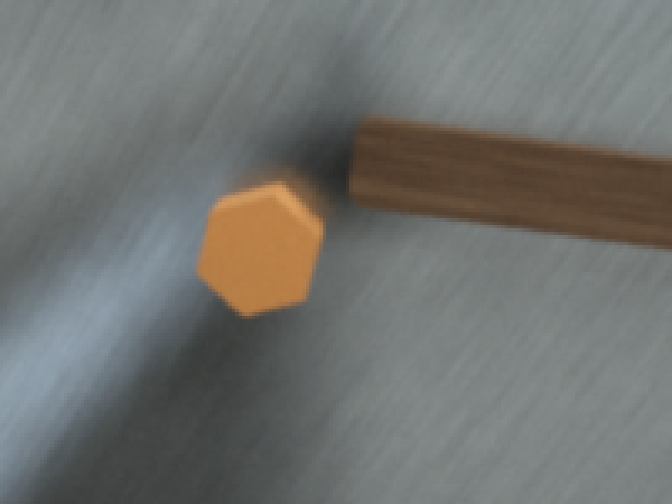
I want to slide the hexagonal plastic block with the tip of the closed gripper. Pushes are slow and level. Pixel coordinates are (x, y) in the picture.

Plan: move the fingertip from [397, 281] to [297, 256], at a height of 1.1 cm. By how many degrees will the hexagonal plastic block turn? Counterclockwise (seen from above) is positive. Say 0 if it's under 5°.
0
